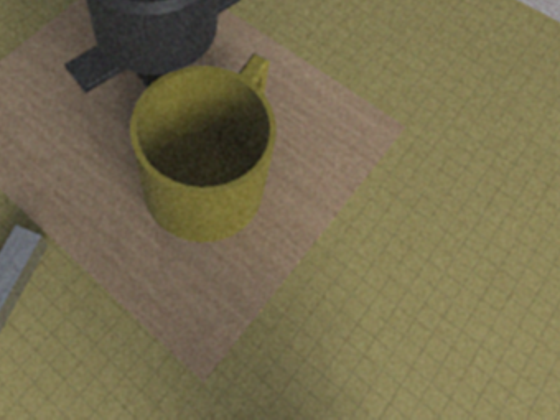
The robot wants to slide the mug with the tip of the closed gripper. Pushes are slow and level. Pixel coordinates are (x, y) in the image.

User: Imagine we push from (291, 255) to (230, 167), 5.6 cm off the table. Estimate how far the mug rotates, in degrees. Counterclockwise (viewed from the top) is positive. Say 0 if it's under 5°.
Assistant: 0
